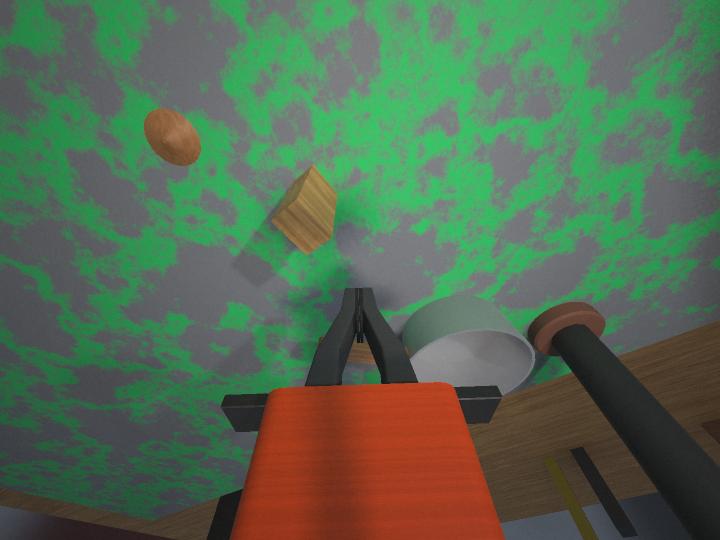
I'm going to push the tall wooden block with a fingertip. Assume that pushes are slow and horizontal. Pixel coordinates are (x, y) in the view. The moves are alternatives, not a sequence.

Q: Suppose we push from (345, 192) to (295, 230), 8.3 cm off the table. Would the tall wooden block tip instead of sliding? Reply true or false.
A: true

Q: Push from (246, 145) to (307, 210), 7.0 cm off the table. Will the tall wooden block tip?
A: Yes
